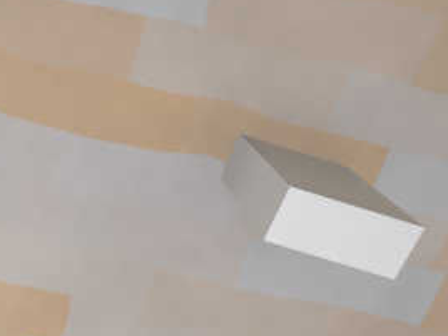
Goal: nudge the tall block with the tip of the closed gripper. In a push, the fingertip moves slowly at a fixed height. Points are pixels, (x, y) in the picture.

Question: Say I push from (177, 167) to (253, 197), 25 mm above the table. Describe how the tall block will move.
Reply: It slides, and turns counterclockwise by about 20° (seen from above).
